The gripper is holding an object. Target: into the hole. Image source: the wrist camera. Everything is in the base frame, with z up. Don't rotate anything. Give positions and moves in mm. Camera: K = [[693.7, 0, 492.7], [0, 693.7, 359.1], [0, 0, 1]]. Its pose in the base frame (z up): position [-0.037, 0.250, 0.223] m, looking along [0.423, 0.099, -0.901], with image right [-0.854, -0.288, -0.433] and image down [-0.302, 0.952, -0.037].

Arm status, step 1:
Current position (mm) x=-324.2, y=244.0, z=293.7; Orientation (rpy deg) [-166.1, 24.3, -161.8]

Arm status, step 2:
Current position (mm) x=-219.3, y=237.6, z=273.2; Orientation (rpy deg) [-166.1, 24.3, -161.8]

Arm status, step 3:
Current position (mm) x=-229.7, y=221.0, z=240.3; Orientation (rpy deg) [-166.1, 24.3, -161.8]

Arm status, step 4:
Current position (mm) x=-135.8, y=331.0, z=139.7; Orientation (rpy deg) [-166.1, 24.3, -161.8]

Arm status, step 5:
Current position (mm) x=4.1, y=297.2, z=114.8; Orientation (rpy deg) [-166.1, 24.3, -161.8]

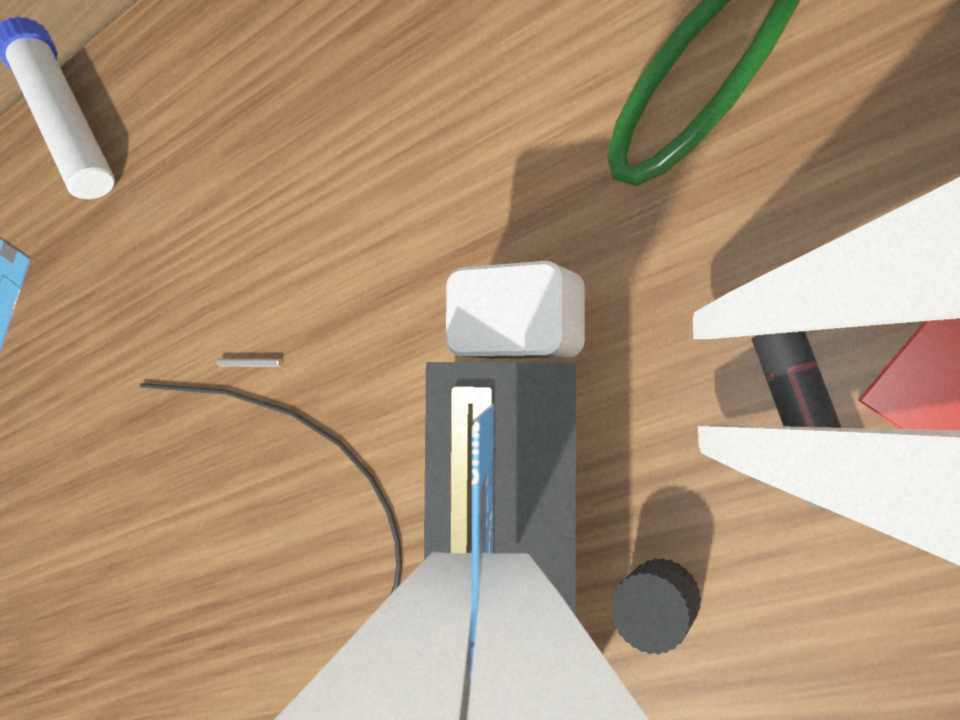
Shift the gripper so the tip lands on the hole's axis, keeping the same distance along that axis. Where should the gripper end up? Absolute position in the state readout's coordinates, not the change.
x=9.1, y=299.5, z=117.3
